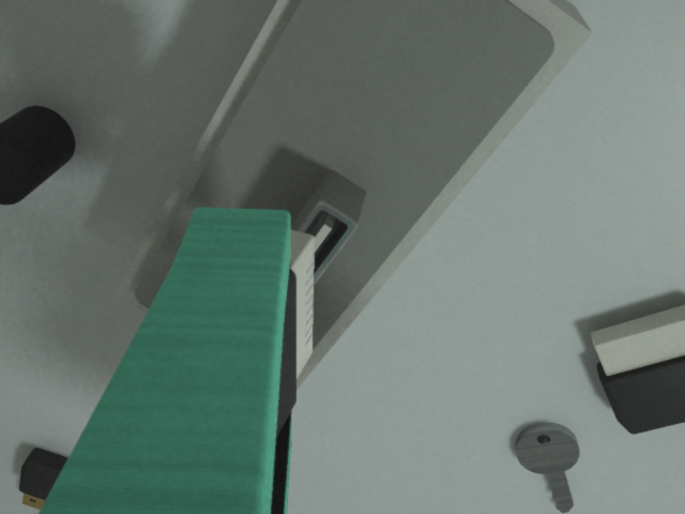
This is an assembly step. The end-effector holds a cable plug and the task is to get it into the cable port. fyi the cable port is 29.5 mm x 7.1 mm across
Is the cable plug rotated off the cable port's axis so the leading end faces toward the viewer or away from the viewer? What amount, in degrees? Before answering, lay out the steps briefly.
Leading end at (298, 293)
10 mm back along its center line: (275, 326)
If it were straight, that would be at (286, 324)
The difference has a component of 6.7 px away from the viewer
At about 4.47 px/mm, that's 6.7 / 4.47 = 1.5 mm
Its rear end leans asin(1.5 / 10) = 9° that way, so its leading end points toward the viewer
So: Toward, 9°
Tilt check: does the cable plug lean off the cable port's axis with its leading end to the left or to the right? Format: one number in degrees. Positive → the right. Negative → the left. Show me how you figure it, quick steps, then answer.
Leading end at (298, 293)
10 mm back along its center line: (275, 326)
If it were straight, that would be at (286, 324)
The difference has a component of 9.6 px to the left
At about 5.67 px/mm, that's 9.6 / 5.67 = 1.7 mm
Its rear end leans asin(1.7 / 10) = 10° that way, so its leading end points to the right
So: +10
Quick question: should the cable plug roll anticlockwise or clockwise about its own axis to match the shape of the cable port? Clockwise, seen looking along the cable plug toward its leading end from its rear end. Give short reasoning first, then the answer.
Across its leading end, its midline runs from (282, 289) to (313, 297)
Matched to the cable port, that would run from (284, 283) to (311, 303)
So it's rolled about 28° anticlockwise
So: Clockwise
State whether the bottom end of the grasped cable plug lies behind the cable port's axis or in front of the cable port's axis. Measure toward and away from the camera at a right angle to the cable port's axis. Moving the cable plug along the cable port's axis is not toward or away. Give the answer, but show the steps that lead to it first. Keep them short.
Leading end at (298, 293), cable port at (300, 265)
Gap along the axis ≈ 21.7 mm
Pushed straight in, it lands at (317, 237)
Its miss has a component of 31.9 px toward the viewer
Scale that way ≈ 3.91 px/mm
Offset = 31.9 / 3.91 = 8.2 mm
So: In front
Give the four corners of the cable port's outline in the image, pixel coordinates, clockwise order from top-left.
(321, 208), (349, 226), (281, 317), (255, 301)
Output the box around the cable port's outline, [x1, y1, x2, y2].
[255, 208, 349, 317]
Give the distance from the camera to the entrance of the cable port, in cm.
15.7 cm
